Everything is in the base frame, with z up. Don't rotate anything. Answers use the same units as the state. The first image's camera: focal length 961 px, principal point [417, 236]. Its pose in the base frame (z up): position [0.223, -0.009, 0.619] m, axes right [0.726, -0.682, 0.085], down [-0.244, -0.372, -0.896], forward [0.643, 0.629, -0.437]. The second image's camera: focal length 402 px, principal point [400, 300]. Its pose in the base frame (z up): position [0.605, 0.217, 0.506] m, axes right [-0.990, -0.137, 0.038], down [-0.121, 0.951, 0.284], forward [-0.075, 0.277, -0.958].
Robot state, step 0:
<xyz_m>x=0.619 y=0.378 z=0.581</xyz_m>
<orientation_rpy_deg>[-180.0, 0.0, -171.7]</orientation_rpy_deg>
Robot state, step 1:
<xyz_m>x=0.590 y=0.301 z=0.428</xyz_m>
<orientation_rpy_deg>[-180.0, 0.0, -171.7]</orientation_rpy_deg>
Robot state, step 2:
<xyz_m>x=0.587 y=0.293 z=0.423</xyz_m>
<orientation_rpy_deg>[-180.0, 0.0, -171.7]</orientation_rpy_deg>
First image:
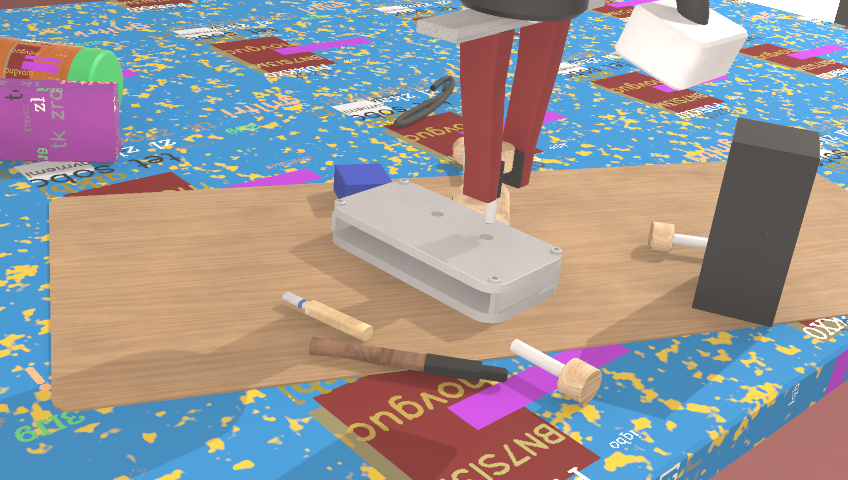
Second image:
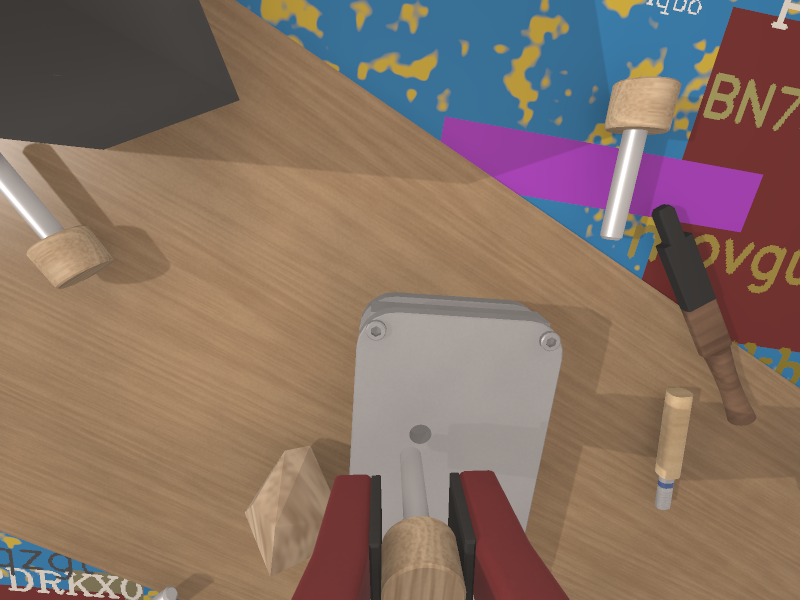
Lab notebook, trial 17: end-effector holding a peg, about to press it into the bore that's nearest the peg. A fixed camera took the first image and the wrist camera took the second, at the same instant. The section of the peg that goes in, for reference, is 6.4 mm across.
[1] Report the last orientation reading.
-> [-180.0, 0.0, -171.7]
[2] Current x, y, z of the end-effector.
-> x=0.587 y=0.293 z=0.423
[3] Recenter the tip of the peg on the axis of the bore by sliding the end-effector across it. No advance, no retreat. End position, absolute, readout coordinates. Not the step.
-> x=0.584 y=0.291 z=0.423
